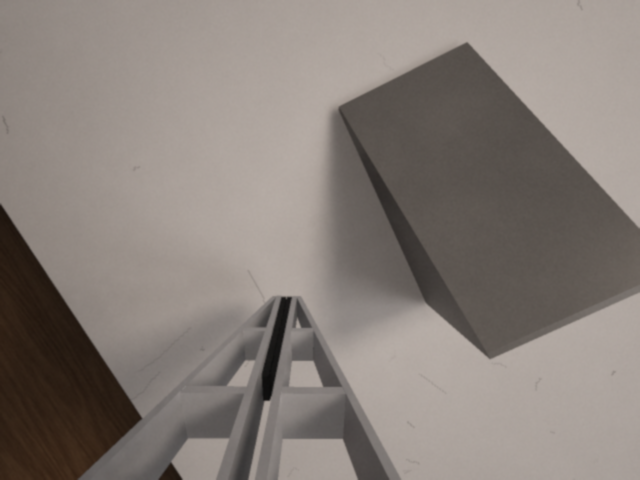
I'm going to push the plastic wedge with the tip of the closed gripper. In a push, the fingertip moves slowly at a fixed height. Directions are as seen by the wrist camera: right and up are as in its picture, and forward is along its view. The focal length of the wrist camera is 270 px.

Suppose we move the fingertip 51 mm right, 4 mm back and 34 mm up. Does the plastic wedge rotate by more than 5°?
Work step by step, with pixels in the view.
The push goes from [287, 305] to [436, 205].
In the view, it goes mostly right.
The center of mass is at [476, 210]. Projected to the push's height, it's at [485, 210].
The push's line passes above the center of mass.
Pushing right, above the center of mass, turns it clockwise.
Answer: Yes.
